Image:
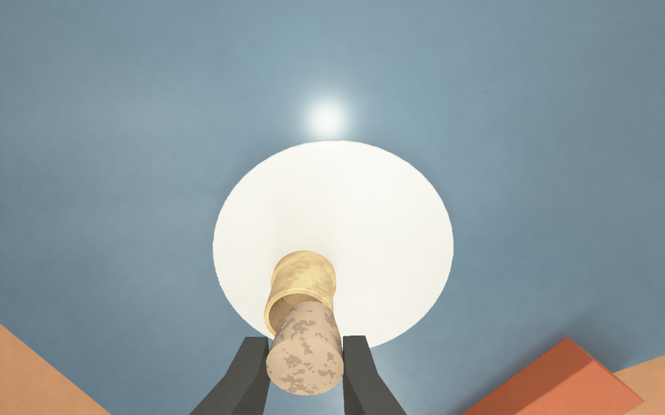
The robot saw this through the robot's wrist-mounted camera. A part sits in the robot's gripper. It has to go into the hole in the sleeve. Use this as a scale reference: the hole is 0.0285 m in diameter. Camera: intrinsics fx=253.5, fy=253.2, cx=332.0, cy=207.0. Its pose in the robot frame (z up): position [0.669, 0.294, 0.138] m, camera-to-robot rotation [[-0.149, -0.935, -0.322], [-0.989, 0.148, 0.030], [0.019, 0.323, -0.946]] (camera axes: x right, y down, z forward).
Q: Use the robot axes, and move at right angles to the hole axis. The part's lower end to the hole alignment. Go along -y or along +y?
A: +y
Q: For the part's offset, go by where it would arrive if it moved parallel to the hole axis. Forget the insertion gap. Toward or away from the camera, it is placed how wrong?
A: Too much toward the camera
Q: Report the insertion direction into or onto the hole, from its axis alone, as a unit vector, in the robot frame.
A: [0.00, 0.00, -1.00]
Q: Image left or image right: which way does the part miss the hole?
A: Image right
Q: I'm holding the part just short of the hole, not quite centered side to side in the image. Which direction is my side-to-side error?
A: Rightward.
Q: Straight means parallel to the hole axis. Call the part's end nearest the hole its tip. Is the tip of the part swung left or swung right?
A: It's swung right.
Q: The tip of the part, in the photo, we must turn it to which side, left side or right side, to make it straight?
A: left
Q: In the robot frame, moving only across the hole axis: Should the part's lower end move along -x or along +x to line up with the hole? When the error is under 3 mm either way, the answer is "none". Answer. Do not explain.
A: none
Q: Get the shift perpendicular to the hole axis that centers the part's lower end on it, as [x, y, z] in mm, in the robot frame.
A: [0.6, 5.9, 0.0]
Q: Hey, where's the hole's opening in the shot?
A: (298, 318)
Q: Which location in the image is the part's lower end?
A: (310, 320)
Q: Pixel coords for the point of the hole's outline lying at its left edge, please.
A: (268, 315)
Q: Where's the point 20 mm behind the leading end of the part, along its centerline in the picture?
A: (306, 358)
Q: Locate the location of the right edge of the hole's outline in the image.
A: (328, 320)
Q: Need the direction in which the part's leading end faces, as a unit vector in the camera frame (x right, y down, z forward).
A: [0.02, -0.33, 0.94]
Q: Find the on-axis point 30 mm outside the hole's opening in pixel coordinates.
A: (290, 378)
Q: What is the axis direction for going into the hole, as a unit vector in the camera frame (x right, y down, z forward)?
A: [-0.02, -0.32, 0.95]
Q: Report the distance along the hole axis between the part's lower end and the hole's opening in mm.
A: 1.9 mm
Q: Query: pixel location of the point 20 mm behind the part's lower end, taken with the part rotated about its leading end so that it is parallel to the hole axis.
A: (307, 358)
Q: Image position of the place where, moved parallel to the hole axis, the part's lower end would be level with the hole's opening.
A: (311, 317)
